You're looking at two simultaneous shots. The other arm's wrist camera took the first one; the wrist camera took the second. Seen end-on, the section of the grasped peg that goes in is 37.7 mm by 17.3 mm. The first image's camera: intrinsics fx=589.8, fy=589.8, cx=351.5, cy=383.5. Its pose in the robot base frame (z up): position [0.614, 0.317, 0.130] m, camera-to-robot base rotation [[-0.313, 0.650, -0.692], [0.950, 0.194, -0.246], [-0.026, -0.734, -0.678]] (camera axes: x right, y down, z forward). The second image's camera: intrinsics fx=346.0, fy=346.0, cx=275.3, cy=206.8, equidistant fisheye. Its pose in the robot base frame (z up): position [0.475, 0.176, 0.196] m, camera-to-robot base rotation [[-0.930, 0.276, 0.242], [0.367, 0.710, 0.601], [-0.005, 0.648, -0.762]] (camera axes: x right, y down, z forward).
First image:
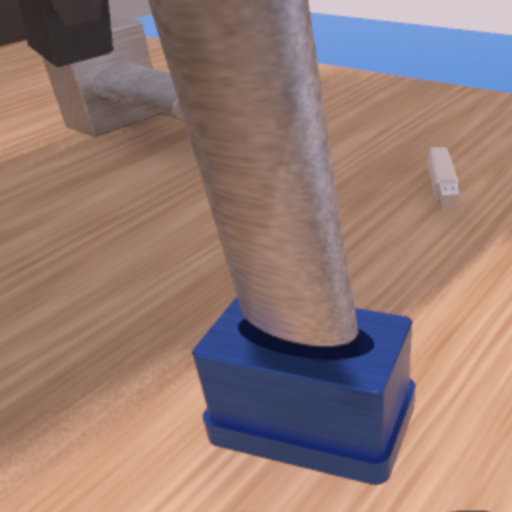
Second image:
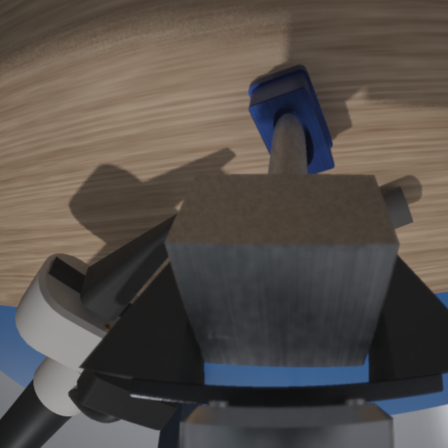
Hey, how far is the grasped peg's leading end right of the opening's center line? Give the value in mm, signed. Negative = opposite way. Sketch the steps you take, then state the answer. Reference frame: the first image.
Leading end at (296, 320), opening at (304, 334)
Gap along the axis ≈ 6.9 mm
Pushed straight in, it lands at (299, 341)
Its miss has a component of 5.9 px left
Scale that way ≈ 3.78 px/mm
Offset = 5.9 / 3.78 = 1.6 mm
Answer: -1.6

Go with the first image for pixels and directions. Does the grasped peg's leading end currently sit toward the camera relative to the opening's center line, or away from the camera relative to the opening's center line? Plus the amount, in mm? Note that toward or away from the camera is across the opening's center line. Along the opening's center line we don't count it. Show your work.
The first image: leading end at (296, 320), opening at (304, 334)
The second image: leading end at (289, 146), opening at (294, 139)
Let g be the gap along the axis, d the offset away from the first image's camera, and s the offset to the right in the first image
s ≈ -1.6 mm
In the first image it looks 3.9 mm out along the axis: 0.79 g + 0.61 d = 3.9
In the second image it looks 3.9 mm out along the axis: 0.49 g - 0.58 d + 0.65 s = 3.9
Solving: g = 7.0 mm, d = -2.6 mm
Answer: Toward, 2.6 mm

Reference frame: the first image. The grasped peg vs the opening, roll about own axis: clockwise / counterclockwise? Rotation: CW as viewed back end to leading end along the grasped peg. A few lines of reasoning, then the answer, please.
Across its leading end, its midline runs from (276, 336) to (316, 304)
Matched to the opening, that would run from (285, 338) to (307, 303)
So it's rolled about 20° clockwise
Answer: Clockwise

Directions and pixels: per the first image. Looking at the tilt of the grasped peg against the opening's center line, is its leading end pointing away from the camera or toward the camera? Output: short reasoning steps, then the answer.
If it were straight, the grasped peg would be seen about 54° from end-on
It's seen about 57° from end-on
Its back end leans 57 - 54 = 3° away from the camera, so its leading end points toward the camera
Answer: Toward
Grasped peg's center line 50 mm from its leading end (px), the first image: (250, 115)
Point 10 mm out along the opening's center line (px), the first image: (301, 303)
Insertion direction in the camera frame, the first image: [0.03, 0.73, 0.68]
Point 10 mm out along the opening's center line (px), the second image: (294, 148)
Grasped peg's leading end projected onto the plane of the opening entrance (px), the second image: (288, 140)
